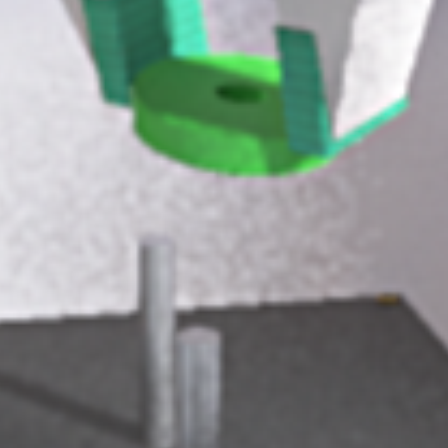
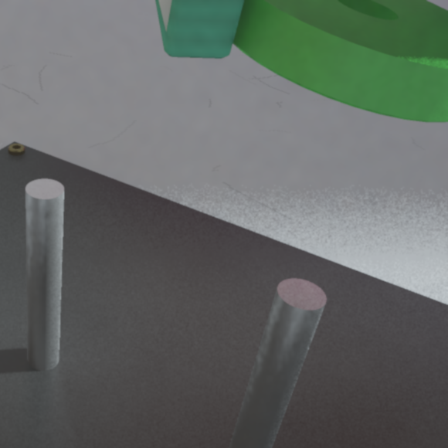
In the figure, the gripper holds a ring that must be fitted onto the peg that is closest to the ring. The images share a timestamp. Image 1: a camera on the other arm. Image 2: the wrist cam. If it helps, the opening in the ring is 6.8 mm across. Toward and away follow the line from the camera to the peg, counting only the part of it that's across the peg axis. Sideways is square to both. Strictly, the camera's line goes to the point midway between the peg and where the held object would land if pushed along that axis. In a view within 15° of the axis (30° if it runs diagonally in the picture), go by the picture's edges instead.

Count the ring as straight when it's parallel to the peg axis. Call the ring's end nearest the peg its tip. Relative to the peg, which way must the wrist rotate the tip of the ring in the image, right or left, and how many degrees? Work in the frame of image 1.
Right, 5 degrees

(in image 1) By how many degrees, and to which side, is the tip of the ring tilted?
5° to the left

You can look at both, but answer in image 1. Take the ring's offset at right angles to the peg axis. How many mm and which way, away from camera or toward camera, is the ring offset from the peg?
6 mm away from the camera.

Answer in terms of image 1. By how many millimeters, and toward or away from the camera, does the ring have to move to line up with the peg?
6 mm toward the camera.

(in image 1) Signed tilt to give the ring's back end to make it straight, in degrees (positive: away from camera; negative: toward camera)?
+10°

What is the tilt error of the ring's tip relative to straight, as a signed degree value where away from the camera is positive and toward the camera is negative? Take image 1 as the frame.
+10°

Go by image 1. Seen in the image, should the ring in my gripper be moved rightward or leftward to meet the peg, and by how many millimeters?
Leftward, 5 mm

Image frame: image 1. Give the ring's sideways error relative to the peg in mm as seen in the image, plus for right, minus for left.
+5 mm
